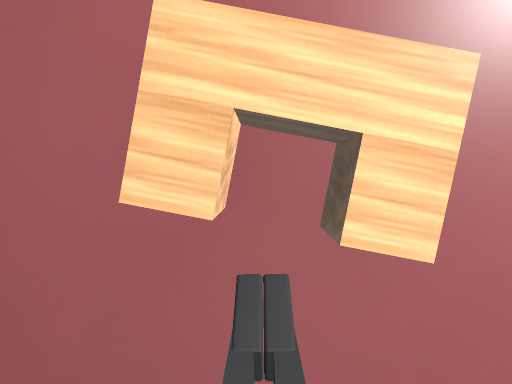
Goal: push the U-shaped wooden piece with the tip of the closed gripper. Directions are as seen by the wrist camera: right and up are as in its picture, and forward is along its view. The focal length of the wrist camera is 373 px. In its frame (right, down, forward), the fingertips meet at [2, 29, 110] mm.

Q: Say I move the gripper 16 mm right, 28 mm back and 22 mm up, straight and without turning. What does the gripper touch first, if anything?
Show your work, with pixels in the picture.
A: Path of the gripper's tip: [262, 288] to [337, 221]
Height above the table: 24 mm to 51 mm
Nothing is in the way.
Answer: Nothing

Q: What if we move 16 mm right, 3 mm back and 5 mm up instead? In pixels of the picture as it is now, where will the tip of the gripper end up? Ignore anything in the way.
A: [319, 272]

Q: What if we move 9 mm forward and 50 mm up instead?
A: [262, 123]
